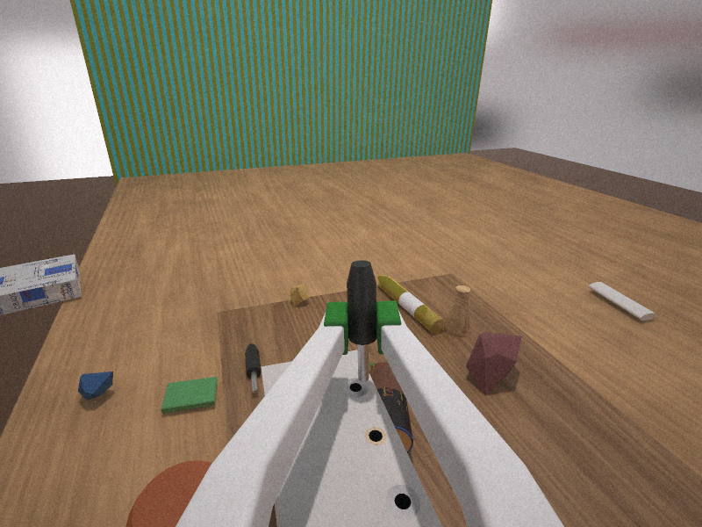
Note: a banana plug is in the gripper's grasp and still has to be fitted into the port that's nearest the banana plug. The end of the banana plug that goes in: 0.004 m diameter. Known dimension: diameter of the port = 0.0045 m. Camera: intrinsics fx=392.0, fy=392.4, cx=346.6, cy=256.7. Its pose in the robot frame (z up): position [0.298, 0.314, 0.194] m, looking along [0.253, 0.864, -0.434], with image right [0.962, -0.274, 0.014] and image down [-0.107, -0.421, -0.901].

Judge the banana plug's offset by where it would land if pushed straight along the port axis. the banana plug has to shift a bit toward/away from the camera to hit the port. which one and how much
toward, 1 mm
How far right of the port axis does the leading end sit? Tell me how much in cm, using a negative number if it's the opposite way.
0.3
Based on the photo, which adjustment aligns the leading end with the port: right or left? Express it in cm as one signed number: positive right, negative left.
-0.3
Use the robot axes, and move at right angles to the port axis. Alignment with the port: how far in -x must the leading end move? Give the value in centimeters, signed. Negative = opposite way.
0.3
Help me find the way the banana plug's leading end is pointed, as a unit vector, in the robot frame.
[0.01, -0.12, -0.99]
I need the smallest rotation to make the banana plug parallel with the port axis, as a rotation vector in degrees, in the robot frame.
[7, 1, 0]
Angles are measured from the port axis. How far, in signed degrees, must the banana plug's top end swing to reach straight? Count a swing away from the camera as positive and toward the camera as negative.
-6°
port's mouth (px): (355,387)
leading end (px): (363,379)
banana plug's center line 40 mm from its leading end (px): (361,280)
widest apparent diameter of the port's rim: 12 px
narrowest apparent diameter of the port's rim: 9 px
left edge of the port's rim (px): (349,387)
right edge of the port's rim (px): (361,387)
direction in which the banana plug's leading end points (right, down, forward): [0.03, 0.94, 0.33]
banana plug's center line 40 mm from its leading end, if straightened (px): (367,286)
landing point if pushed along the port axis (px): (363,385)
